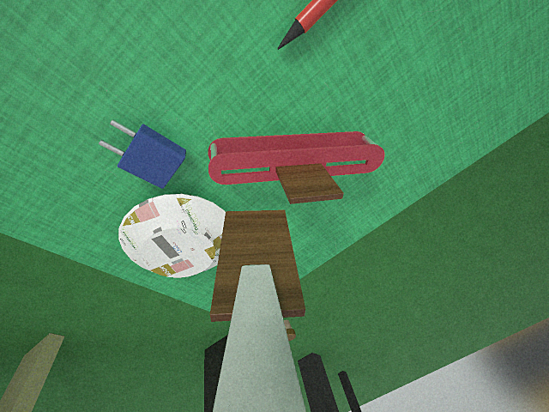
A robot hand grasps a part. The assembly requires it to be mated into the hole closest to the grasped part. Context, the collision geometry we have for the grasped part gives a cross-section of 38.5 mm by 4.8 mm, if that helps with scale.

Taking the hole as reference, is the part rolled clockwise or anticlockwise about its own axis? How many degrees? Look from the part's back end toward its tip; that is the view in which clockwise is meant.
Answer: 0°
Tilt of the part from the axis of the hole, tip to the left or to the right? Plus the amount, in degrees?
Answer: 7° right
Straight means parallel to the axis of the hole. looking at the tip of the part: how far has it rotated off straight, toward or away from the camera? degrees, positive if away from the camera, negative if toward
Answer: +6°
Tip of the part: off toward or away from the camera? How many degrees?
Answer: Away, 6°
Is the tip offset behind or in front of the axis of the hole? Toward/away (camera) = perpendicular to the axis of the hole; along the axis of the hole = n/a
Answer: Behind
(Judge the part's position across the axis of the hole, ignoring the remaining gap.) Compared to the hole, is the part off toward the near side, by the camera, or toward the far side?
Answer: Toward the far side, 5 mm.
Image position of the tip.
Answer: (255, 213)
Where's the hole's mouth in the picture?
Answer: (246, 171)
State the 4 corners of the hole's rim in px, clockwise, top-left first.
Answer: (221, 170), (270, 166), (270, 172), (221, 176)
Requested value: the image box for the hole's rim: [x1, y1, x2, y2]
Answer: [221, 166, 270, 176]
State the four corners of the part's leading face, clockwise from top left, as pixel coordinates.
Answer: (225, 211), (284, 209), (284, 215), (226, 217)
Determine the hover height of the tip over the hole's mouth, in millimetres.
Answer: 47
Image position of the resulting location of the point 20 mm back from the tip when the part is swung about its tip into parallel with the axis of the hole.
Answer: (260, 234)
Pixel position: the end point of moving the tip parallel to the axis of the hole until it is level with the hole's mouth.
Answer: (246, 176)
